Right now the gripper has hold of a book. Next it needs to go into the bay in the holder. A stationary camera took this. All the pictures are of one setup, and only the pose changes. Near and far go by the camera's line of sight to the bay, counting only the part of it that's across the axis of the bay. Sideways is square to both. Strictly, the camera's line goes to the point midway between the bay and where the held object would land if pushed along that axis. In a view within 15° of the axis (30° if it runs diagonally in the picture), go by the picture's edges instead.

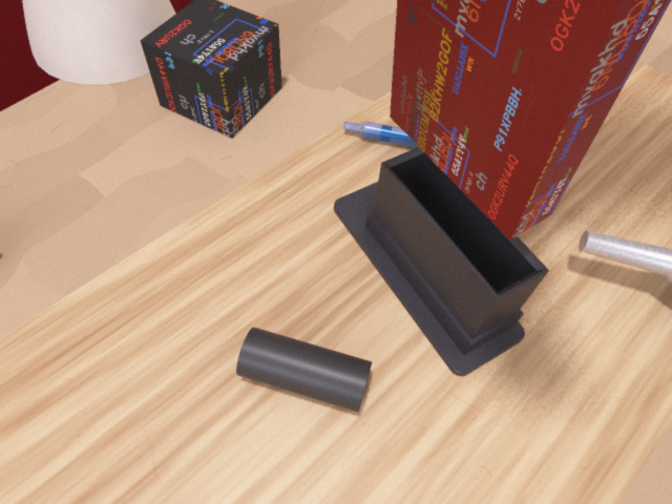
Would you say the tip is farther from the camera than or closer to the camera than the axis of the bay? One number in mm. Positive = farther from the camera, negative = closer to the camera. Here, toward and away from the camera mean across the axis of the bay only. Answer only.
3.6

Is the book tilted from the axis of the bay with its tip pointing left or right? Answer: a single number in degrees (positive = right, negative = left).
3.7
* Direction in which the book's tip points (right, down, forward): [0.04, 0.51, 0.86]

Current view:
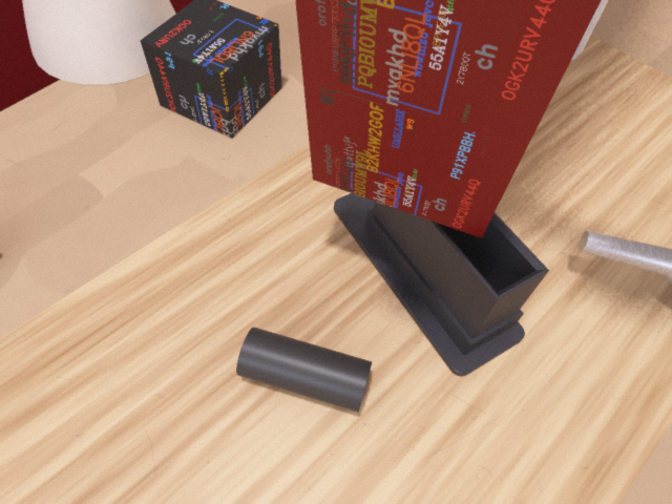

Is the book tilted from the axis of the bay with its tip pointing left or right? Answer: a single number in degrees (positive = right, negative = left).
1.1
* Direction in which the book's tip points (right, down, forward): [0.02, 0.45, 0.89]

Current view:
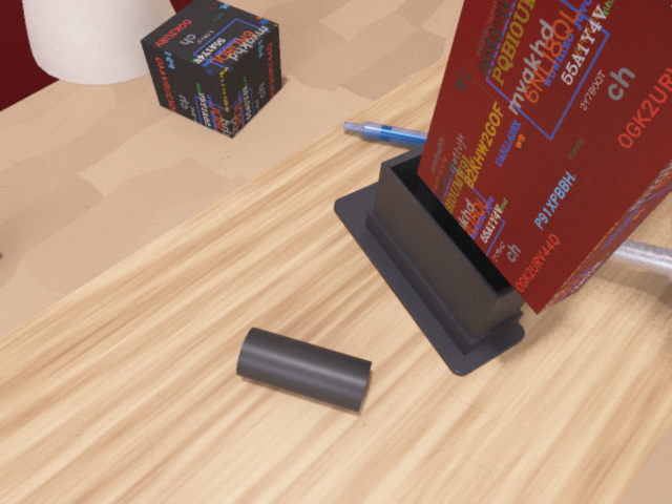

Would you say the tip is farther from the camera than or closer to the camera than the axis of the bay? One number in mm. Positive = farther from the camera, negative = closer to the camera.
-12.1

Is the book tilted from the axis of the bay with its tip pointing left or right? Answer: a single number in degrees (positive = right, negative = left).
-0.4
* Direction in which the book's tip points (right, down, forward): [-0.05, 0.55, 0.84]
